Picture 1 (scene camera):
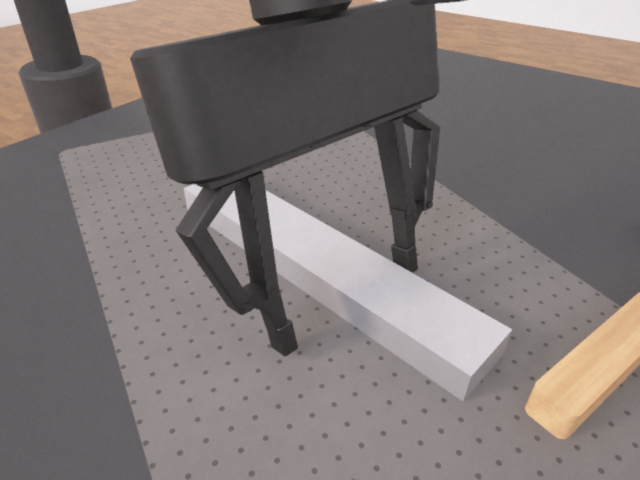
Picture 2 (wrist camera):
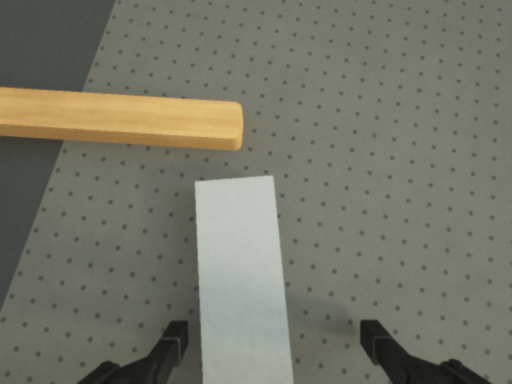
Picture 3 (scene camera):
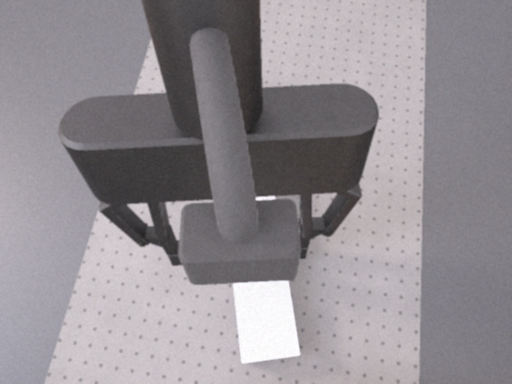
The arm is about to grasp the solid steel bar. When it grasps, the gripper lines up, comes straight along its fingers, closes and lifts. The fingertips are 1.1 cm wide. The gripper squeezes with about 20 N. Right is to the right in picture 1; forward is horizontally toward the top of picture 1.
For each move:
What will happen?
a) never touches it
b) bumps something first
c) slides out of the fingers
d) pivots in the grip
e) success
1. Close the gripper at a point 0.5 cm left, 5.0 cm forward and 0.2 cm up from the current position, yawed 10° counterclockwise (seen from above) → e
